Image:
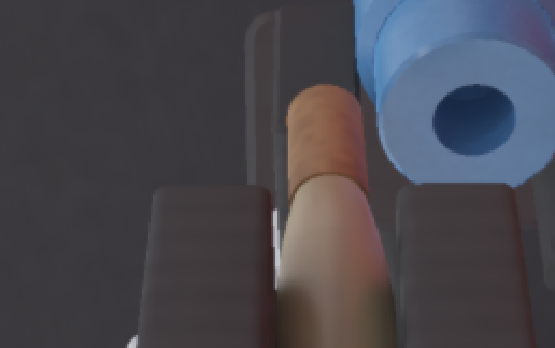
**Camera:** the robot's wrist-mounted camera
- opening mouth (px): x=474, y=120
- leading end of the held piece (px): x=324, y=114
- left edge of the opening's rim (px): x=432, y=123
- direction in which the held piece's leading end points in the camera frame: [-0.04, -0.67, 0.74]
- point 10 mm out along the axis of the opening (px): x=484, y=192

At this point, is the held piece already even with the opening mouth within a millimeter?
yes
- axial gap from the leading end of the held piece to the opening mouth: 0.8 mm
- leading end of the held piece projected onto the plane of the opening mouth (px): x=324, y=109
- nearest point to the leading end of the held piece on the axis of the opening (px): x=475, y=125
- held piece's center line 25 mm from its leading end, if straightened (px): x=325, y=317

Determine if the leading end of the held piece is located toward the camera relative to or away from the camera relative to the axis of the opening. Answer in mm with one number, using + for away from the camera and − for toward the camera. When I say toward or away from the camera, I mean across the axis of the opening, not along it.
-2.1

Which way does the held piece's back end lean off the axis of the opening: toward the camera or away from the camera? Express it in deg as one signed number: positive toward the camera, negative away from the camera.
-2

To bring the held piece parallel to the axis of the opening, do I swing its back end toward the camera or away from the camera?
toward

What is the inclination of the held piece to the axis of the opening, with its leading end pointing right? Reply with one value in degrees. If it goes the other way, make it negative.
-1
